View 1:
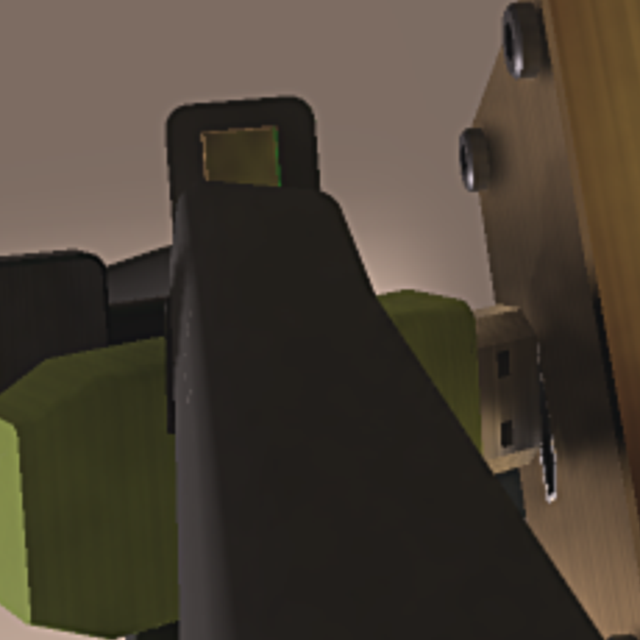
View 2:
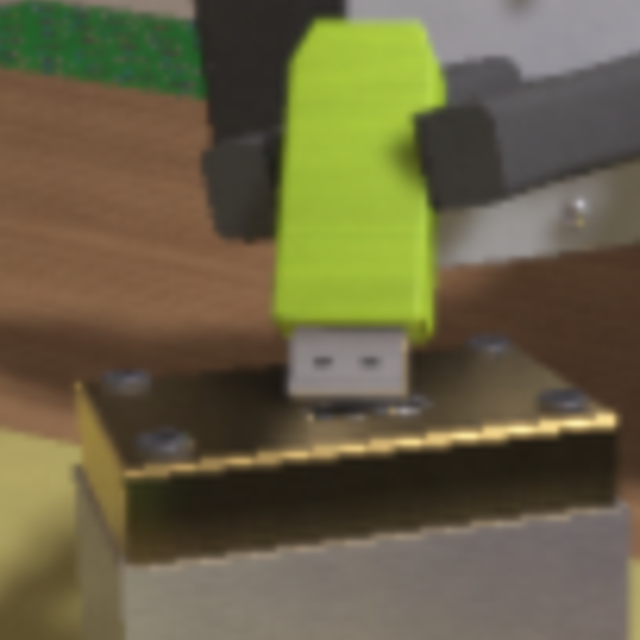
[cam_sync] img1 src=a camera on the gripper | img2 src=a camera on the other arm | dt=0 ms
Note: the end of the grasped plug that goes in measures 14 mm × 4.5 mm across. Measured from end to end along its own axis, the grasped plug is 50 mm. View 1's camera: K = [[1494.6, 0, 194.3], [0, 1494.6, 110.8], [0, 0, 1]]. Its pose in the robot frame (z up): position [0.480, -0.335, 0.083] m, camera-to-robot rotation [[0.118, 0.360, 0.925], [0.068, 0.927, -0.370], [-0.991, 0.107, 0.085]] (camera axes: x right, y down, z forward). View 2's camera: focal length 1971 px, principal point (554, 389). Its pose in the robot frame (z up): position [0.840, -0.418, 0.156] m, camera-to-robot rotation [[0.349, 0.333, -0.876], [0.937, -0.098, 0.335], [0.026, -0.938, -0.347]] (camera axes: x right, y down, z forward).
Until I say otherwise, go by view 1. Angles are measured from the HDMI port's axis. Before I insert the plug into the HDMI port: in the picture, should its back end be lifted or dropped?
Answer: Lifted
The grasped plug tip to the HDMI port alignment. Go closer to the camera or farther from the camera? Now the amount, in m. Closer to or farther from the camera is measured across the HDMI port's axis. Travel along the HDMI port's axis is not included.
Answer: Closer, 0.0002 m
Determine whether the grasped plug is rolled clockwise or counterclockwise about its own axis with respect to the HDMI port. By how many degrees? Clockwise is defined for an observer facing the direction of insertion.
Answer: Clockwise, 26°
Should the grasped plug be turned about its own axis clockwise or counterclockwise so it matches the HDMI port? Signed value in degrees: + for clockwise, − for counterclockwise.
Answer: -26
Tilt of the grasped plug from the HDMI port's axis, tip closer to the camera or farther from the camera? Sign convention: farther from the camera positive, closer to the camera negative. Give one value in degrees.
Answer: 31
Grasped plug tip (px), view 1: (523, 385)
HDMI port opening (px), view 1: (540, 409)
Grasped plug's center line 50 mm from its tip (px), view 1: (8, 514)
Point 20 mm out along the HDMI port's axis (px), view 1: (315, 426)
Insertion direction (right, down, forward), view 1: [1.00, -0.08, -0.01]
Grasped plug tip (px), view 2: (347, 399)
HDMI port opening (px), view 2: (365, 408)
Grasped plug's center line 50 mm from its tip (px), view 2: (370, 36)
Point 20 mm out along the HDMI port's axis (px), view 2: (360, 252)
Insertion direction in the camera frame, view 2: [0.00, 0.96, 0.28]
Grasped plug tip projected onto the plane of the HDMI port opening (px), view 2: (348, 409)
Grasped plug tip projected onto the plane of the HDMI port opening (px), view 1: (537, 384)
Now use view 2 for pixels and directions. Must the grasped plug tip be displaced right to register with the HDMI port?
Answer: Yes
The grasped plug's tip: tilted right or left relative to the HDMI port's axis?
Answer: Left
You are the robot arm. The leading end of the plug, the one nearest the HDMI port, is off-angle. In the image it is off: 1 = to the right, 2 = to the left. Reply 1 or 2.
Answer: 2
